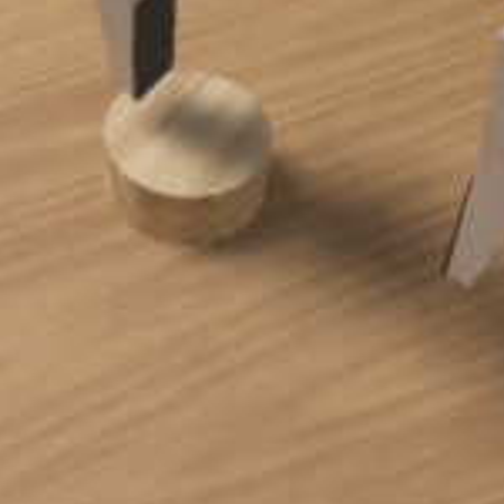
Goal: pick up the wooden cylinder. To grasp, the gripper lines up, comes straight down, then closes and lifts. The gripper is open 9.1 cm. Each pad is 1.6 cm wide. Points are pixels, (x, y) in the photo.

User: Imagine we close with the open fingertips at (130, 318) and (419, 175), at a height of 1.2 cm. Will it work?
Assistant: No
